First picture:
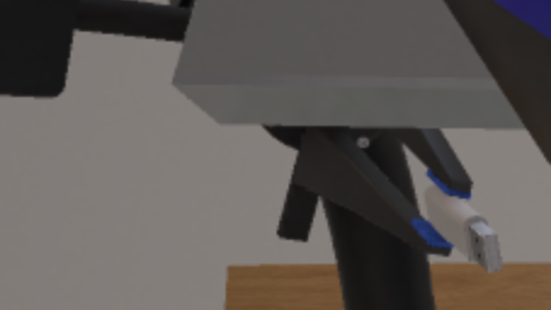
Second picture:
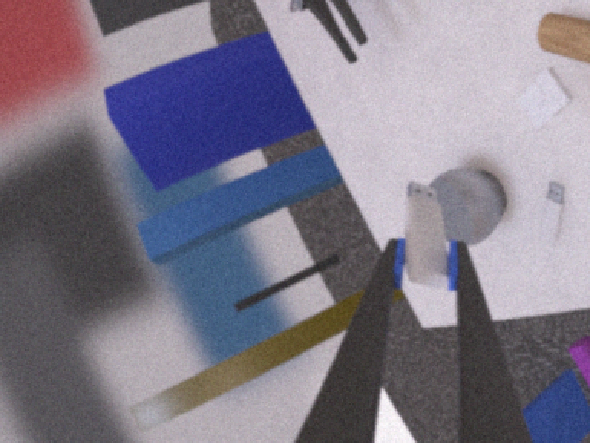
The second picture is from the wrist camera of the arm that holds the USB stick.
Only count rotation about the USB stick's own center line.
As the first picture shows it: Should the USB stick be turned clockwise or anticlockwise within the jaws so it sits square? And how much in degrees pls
Clockwise, 24°
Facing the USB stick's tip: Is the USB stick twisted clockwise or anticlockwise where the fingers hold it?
Anticlockwise
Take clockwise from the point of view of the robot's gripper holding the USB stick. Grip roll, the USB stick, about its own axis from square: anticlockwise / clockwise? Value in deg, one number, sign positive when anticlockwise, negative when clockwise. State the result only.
-24
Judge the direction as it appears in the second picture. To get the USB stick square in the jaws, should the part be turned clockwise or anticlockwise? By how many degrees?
Anticlockwise, 24°
